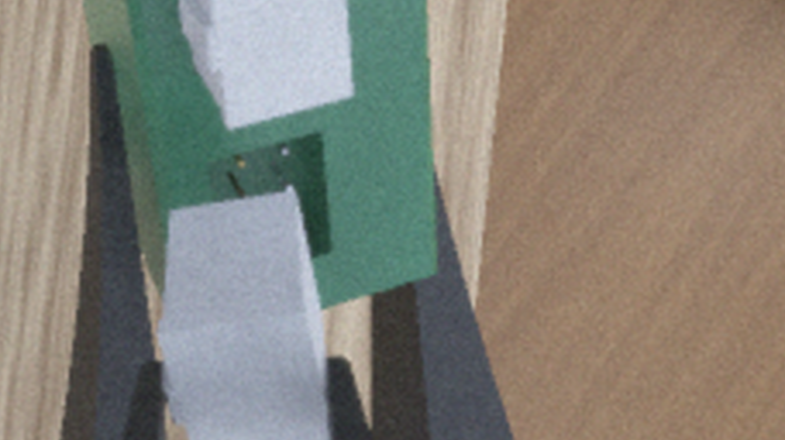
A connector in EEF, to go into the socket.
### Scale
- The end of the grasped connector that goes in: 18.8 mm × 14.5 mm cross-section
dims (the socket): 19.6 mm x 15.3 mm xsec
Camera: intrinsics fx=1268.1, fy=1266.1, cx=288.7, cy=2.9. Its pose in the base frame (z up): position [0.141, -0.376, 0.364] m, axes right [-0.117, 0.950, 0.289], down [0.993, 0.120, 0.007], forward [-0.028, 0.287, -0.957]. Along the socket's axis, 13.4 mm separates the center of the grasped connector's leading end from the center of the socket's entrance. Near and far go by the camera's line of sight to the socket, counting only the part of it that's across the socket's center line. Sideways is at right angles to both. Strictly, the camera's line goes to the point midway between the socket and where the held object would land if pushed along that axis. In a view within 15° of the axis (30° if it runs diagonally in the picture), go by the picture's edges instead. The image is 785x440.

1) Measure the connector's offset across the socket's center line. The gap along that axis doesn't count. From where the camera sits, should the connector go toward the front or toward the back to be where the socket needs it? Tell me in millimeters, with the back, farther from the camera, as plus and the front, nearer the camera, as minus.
+6.0 mm
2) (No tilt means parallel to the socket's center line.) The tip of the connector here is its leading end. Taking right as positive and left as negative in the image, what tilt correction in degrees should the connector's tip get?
-17°
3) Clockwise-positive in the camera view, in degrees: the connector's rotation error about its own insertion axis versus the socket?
-5°
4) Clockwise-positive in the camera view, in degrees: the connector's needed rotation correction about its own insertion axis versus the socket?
5°
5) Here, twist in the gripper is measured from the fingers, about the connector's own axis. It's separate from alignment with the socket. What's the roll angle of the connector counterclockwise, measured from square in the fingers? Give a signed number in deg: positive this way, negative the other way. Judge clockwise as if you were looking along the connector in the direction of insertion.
10
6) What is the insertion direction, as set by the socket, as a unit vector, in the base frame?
[-0.39, -0.13, -0.91]
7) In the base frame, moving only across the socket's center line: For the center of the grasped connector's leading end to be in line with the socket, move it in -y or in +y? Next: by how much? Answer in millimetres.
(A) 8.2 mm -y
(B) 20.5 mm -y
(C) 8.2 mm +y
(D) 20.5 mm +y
C
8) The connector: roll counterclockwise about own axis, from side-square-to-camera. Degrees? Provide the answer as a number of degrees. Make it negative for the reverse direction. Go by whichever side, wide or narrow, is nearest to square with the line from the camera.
10
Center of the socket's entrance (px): (272, 209)
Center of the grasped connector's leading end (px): (247, 261)
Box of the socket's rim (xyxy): [207, 130, 332, 285]
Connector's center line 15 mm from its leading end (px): (249, 353)
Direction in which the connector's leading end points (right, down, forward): [-0.04, -0.48, 0.88]
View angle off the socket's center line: 39°
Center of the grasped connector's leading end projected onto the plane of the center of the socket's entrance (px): (214, 200)
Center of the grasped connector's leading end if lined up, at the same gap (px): (308, 270)
